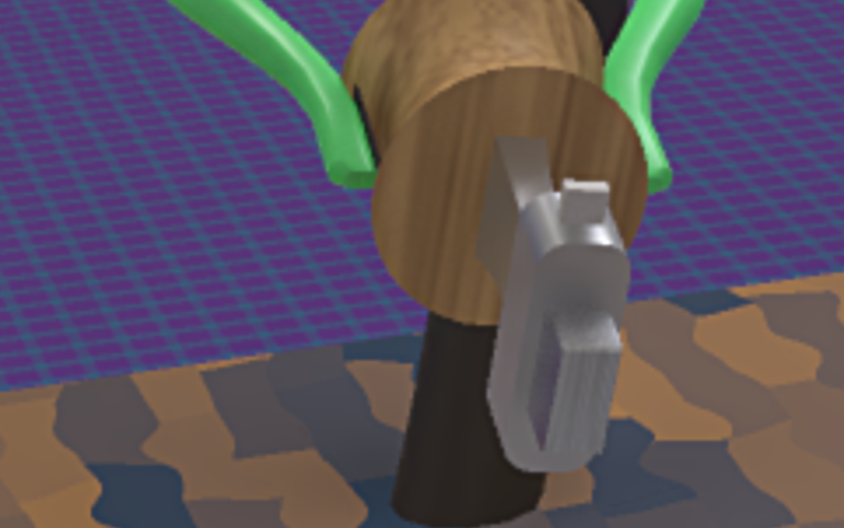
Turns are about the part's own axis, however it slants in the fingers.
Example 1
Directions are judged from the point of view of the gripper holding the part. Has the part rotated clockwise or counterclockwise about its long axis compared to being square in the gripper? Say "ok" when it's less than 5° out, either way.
ok
